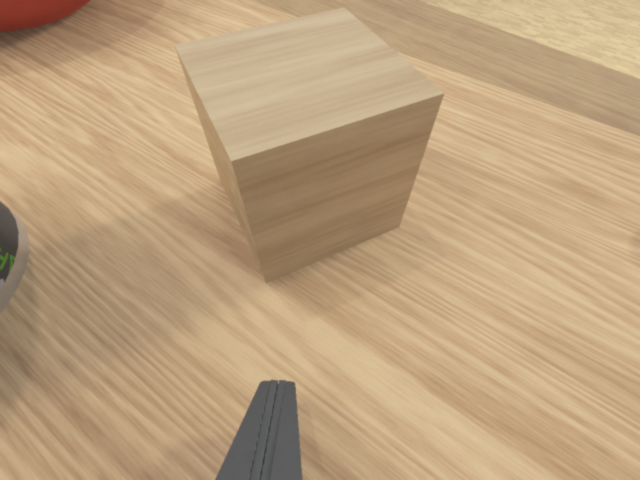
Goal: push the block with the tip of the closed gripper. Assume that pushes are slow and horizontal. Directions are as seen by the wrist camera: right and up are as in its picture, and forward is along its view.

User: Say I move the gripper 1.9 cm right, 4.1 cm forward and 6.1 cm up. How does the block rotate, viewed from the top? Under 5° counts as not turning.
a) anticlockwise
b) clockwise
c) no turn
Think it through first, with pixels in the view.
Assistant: The push goes from [278, 389] to [344, 171].
In the view, it goes mostly up.
The center of mass is at [303, 149]. Projected to the push's height, it's at [305, 187].
The push's line passes right of the center of mass.
Pushing up, right of the center of mass, turns it counterclockwise.
Answer: a

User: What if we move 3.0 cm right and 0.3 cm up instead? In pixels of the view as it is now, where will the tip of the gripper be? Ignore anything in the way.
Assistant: [401, 378]
